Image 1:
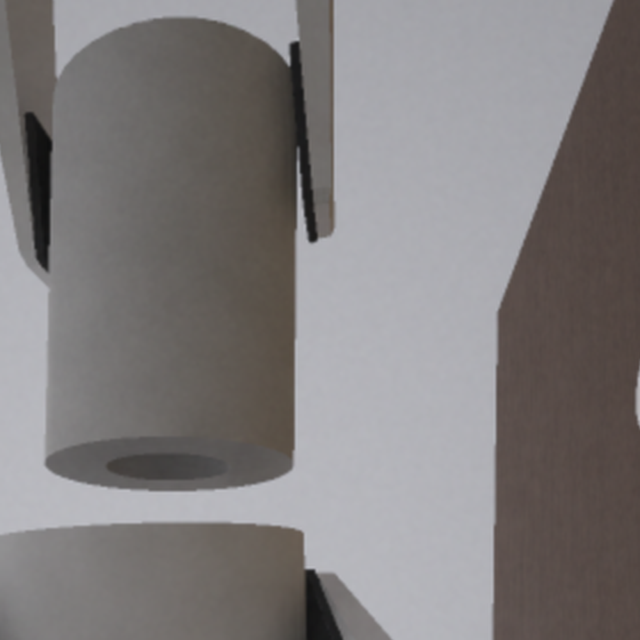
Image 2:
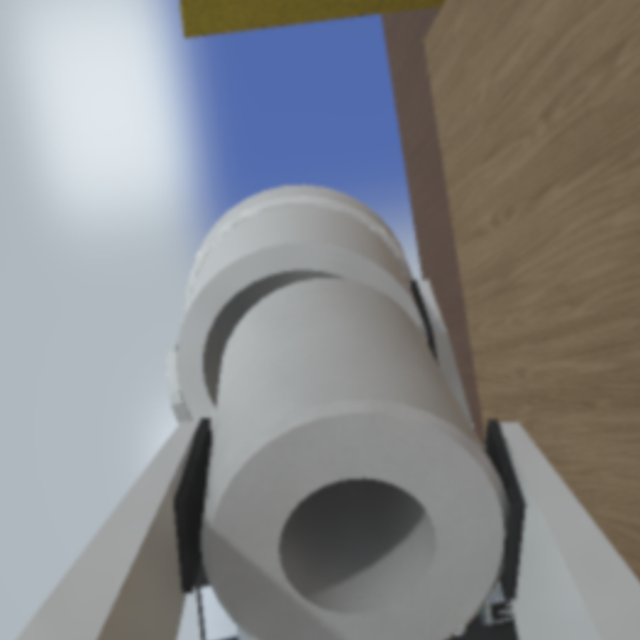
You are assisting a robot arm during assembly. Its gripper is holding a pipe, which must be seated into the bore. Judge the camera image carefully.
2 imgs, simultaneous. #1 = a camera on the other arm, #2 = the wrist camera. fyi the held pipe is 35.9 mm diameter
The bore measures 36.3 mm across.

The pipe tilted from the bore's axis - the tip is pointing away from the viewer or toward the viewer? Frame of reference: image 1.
toward

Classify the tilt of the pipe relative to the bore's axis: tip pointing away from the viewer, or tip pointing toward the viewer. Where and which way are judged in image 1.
toward
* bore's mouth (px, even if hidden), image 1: (141, 540)
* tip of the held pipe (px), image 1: (168, 467)
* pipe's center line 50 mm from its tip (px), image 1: (173, 133)
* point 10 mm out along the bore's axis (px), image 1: (139, 471)
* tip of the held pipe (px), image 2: (325, 381)
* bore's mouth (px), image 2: (302, 367)
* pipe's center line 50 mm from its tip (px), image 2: (353, 527)
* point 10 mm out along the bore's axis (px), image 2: (303, 389)
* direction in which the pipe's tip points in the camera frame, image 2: [-0.03, -0.40, 0.92]
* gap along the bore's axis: 10.5 mm
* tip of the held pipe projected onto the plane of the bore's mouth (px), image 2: (323, 358)
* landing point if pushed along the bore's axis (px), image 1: (170, 540)
